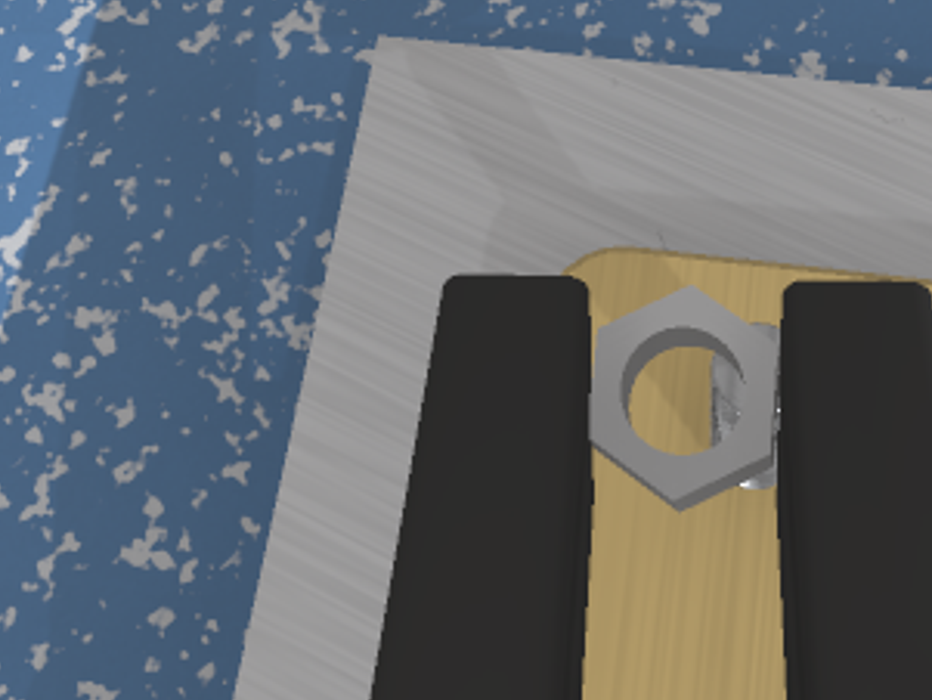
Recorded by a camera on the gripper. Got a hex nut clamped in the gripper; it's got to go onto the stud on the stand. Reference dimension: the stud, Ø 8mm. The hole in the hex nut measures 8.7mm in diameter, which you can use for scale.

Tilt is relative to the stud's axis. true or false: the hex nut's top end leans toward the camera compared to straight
true
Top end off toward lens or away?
toward
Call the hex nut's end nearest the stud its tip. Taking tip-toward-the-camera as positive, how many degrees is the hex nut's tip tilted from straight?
-9 degrees
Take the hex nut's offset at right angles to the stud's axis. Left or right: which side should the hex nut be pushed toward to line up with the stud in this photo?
right
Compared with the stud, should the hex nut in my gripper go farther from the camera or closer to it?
It should go farther from the camera.
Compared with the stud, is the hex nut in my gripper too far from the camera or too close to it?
It's too close to the camera.
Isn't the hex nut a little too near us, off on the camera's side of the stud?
Yes
